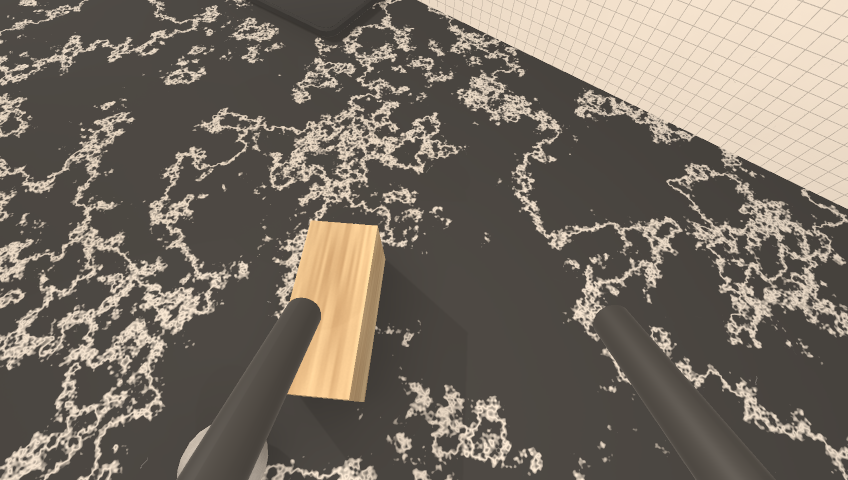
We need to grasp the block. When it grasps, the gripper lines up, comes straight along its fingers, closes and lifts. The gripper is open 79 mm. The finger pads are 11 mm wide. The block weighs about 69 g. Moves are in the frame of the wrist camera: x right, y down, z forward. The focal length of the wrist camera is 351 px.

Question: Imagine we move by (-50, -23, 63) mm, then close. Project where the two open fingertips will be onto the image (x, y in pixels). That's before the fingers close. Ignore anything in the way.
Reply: (255, 236) and (422, 240)

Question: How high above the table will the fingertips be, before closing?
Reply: 48 mm

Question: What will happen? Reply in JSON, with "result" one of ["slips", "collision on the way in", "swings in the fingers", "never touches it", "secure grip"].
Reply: {"result": "never touches it"}

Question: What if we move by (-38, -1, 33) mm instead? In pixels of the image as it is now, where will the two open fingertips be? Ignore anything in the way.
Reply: (246, 292) and (452, 297)

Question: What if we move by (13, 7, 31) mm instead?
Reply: (380, 313) and (589, 318)
